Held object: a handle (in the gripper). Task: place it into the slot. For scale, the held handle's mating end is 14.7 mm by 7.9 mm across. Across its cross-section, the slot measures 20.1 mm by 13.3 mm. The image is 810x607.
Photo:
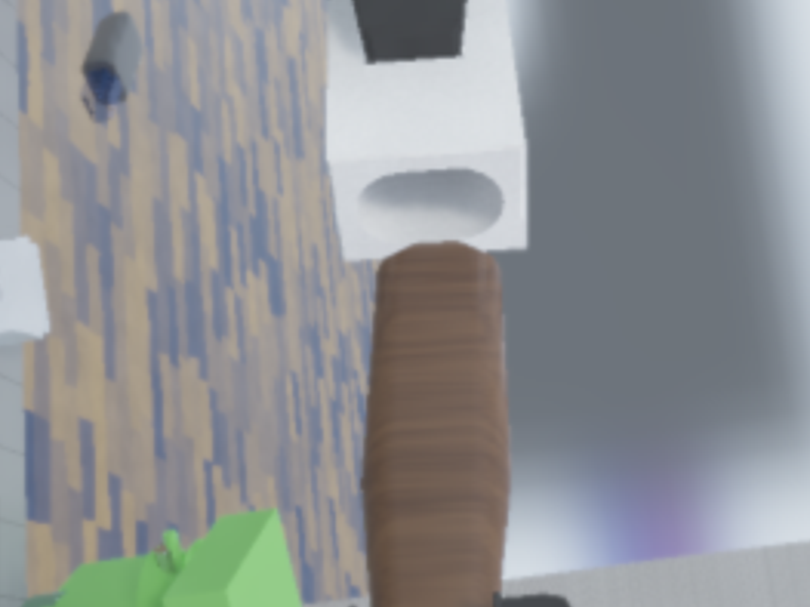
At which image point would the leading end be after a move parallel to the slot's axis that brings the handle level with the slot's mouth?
(431,153)
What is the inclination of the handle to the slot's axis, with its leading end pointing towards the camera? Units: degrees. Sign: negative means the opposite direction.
-12
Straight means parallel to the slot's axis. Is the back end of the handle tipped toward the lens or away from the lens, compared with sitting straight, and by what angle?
Toward the lens, 12°
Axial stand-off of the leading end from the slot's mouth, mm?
18.9 mm
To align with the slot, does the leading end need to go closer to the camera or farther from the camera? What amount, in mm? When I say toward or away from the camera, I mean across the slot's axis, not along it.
Farther, 9.5 mm
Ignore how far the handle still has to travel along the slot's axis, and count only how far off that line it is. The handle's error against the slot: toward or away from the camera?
Toward
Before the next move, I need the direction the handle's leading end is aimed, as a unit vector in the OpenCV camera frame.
[0.02, -0.61, 0.79]
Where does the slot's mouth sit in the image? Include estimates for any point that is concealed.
(429,207)
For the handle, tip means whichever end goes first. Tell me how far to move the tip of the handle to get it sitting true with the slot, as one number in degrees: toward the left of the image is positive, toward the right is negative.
2°
